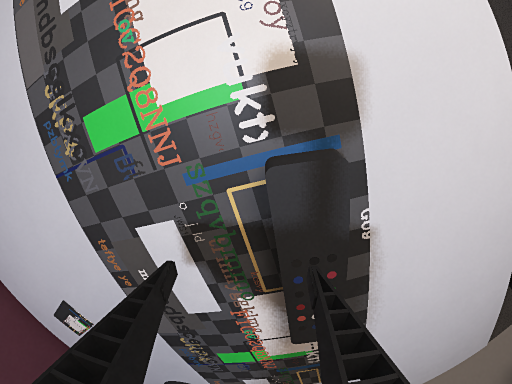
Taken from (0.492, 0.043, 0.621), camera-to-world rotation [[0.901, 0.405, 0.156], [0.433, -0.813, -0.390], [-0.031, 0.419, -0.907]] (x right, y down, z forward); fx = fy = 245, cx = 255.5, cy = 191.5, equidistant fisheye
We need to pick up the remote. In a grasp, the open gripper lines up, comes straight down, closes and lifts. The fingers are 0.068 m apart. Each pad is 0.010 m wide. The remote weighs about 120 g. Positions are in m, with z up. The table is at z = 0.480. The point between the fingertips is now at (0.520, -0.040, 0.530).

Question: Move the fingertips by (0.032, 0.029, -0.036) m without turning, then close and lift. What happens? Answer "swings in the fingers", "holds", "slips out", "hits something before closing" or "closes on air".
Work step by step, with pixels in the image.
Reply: Open fingertips: (257, 215) and (363, 215)
Their height above the table: 0.014 m
Way in: clear.
The fingers overlap it by 0.005 m from their tips.
Width at the pads: 0.048 m
Once gripped, the pads press on it about 10° from head-on.
Weight: about 120 g
Center of mass: (313, 272), 0.053 m horizontally from the middle of where it's gripped
The pads can hold that.
Answer: holds

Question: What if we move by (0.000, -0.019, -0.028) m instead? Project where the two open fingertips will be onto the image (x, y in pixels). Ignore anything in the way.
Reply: (181, 257) and (285, 262)

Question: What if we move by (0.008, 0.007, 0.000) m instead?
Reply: (193, 265) and (326, 268)
